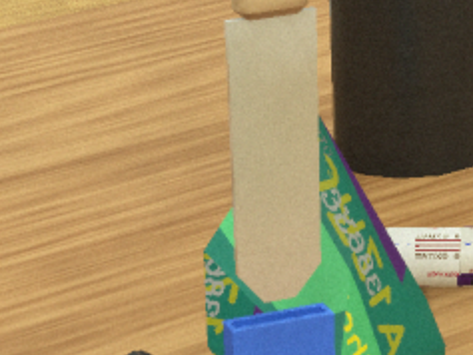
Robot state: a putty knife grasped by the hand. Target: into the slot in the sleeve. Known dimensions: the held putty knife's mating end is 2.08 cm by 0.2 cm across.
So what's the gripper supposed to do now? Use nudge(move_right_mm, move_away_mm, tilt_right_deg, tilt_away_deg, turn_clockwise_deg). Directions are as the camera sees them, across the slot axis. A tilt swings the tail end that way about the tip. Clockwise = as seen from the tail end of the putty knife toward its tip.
nudge(-0.4, -0.4, 0, 0, 0)

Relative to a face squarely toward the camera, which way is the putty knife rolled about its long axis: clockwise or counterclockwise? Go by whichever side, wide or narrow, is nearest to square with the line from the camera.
counterclockwise

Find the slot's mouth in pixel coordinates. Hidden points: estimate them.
[278, 315]

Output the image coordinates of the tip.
[279, 299]

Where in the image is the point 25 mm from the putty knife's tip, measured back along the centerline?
[276, 200]

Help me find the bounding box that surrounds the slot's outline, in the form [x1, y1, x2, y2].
[230, 304, 326, 327]

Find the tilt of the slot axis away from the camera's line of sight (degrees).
66.4

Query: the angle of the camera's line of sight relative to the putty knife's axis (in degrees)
67.0

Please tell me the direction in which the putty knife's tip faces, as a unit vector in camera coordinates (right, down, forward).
[0.10, 0.89, 0.45]

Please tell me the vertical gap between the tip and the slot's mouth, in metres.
0.004

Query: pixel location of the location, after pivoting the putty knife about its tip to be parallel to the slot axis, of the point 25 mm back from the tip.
[276, 200]

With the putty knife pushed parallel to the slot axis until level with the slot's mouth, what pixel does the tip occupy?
[279, 315]
